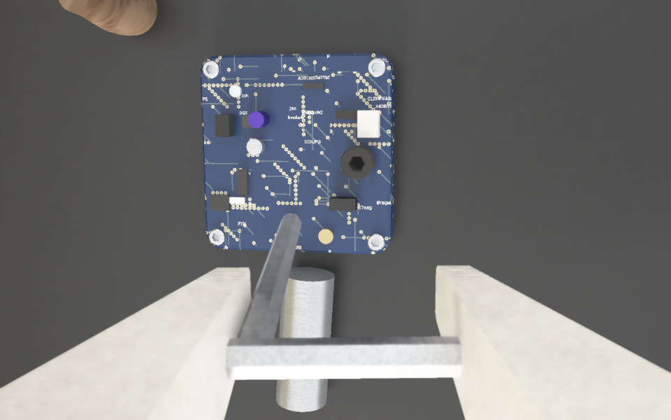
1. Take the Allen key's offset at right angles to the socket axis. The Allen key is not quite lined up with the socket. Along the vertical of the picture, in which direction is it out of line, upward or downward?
Downward
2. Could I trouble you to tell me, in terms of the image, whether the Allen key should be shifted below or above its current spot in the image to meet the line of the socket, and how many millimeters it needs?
Above, 6.4 mm
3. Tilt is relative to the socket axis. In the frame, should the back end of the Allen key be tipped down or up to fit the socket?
up
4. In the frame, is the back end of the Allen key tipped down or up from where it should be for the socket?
down
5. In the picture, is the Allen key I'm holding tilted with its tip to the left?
Yes
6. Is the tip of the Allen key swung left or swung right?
It's swung left.
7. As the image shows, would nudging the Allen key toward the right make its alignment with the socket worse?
No
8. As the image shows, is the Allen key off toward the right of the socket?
No
